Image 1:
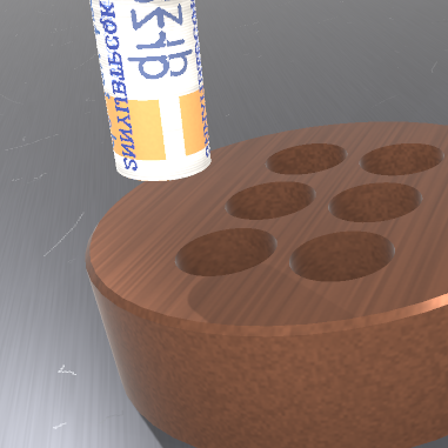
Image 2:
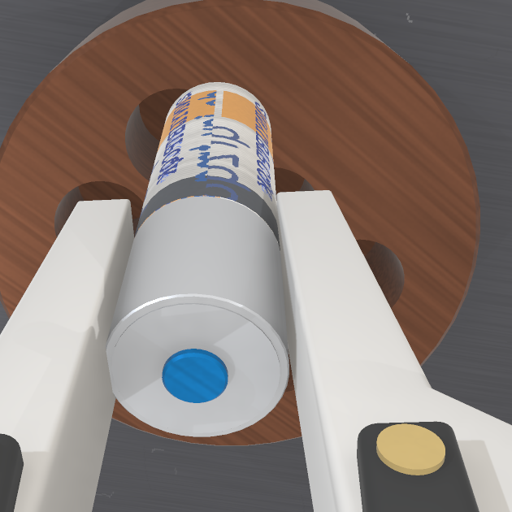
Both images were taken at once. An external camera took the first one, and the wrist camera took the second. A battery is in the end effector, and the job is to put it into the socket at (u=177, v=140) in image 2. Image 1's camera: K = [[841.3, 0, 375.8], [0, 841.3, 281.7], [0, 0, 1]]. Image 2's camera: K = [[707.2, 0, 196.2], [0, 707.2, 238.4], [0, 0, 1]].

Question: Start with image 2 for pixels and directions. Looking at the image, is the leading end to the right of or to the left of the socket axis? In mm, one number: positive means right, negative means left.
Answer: 8
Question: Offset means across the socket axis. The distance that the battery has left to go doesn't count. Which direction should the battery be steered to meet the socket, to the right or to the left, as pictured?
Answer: It should be steered to the left.
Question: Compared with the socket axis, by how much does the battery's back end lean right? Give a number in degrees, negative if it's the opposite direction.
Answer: -1
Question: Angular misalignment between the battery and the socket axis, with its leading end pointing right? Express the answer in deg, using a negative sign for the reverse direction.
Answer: 1
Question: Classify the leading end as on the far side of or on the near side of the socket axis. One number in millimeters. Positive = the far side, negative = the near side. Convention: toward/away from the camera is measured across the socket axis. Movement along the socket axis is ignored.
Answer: -9
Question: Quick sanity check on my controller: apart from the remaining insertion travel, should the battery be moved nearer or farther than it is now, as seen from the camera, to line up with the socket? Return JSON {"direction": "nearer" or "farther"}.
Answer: {"direction": "farther"}
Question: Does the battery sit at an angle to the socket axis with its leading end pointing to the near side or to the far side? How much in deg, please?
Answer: near side, 6°
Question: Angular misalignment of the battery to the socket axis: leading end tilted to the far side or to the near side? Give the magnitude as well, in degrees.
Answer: near side, 6°
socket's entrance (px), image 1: [226, 250]
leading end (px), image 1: [164, 165]
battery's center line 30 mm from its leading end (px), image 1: [146, 30]
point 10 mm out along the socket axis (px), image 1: [217, 212]
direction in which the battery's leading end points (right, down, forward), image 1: [0.00, 0.87, 0.48]
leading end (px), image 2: [217, 133]
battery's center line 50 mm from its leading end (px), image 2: [204, 273]
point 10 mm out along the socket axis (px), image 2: [174, 154]
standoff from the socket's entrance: 21 mm
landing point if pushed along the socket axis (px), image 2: [217, 106]
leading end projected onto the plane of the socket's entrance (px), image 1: [183, 245]
